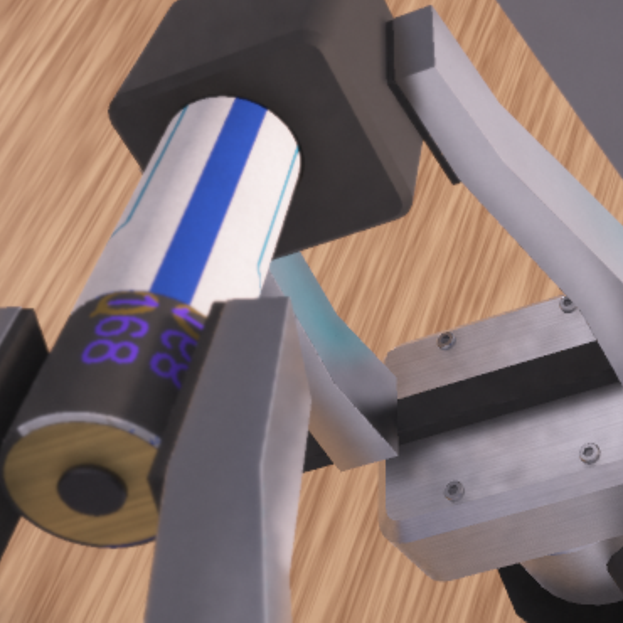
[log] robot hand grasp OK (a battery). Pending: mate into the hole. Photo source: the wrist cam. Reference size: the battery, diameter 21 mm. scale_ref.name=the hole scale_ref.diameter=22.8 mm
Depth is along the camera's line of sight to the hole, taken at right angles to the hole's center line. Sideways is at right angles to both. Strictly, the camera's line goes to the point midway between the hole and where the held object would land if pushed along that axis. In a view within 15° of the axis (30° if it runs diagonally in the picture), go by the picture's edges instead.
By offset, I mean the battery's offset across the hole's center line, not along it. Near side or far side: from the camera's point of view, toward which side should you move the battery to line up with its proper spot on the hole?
Far side
